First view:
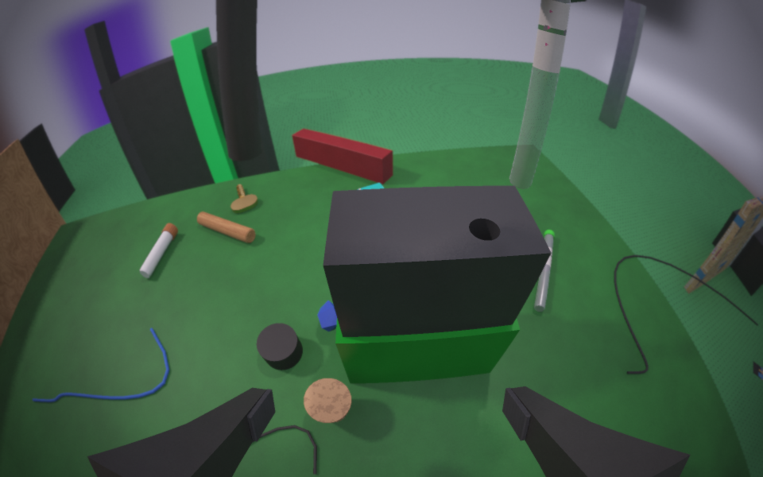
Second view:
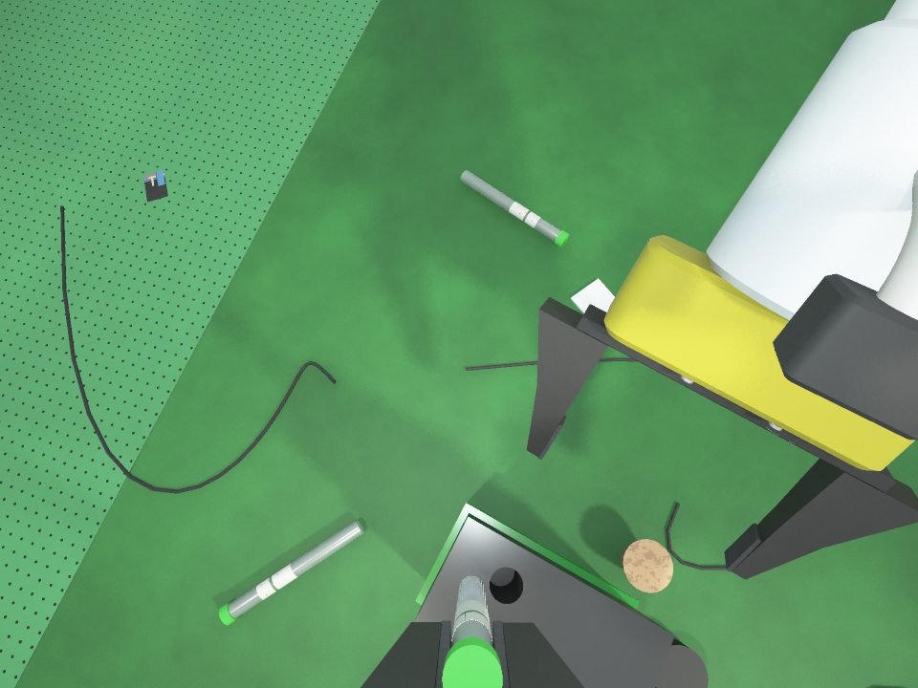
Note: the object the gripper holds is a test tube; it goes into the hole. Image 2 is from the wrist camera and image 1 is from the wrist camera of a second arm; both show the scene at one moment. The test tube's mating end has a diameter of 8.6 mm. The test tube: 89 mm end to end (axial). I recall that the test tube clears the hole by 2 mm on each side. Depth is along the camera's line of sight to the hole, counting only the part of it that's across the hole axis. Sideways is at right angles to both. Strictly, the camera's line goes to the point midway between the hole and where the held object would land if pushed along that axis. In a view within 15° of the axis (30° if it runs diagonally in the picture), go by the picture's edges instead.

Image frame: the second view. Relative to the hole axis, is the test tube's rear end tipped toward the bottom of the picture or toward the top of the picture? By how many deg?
0°
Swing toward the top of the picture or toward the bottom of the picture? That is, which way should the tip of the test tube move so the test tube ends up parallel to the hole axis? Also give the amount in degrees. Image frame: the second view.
0°
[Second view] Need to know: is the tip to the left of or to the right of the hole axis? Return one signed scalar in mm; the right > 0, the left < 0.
-12.9
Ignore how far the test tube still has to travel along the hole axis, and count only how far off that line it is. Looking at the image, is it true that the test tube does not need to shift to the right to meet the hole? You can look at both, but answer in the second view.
No
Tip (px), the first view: (520, 182)
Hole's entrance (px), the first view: (484, 229)
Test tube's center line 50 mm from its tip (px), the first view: (549, 49)
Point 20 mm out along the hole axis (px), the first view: (495, 187)
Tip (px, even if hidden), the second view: (471, 589)
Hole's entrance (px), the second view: (506, 585)
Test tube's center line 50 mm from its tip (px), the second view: (472, 624)
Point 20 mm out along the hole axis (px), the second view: (510, 595)
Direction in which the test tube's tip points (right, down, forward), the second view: [0.02, 0.29, 0.96]
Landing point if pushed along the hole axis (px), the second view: (471, 580)
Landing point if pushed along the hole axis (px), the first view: (509, 220)
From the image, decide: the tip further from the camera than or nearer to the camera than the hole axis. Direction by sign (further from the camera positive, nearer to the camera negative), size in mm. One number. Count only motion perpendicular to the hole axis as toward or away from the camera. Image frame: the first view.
9.9
